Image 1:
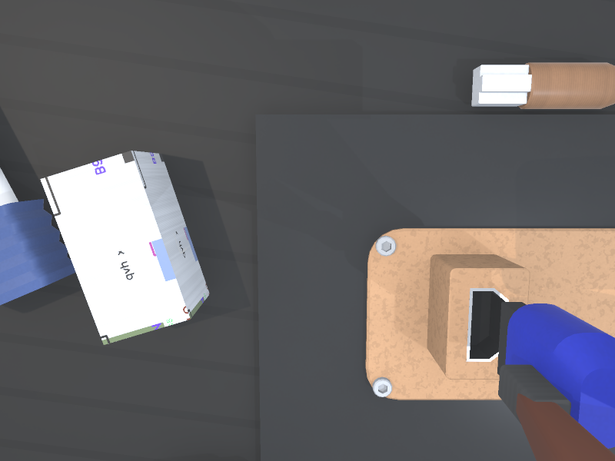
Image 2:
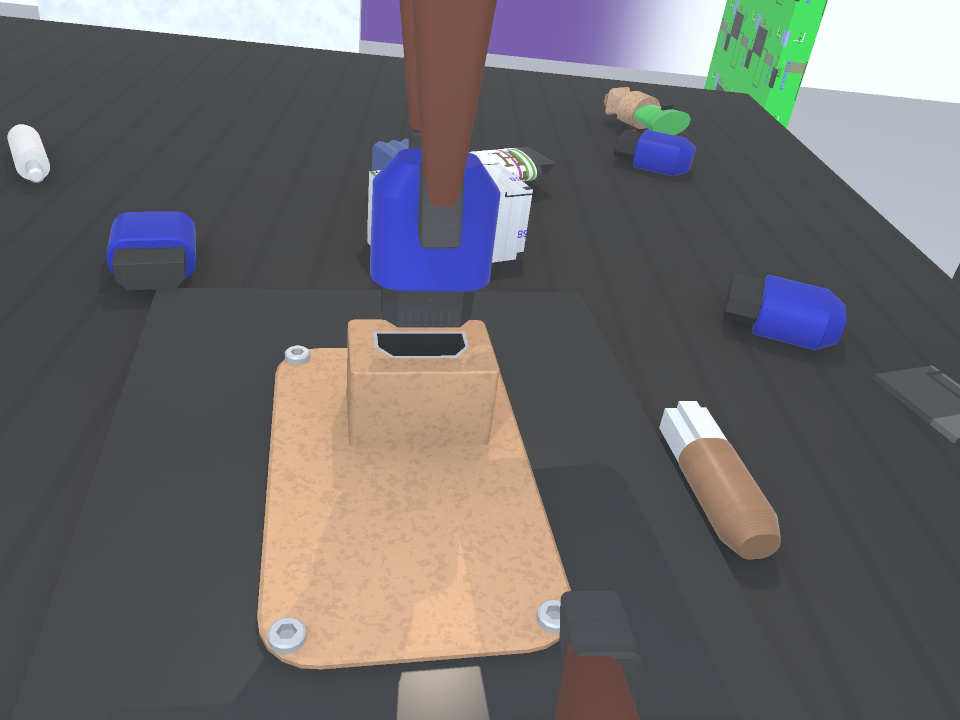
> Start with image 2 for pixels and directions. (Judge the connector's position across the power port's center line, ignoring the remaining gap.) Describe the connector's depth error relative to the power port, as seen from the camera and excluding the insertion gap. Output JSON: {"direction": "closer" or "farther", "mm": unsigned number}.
{"direction": "closer", "mm": 3.7}
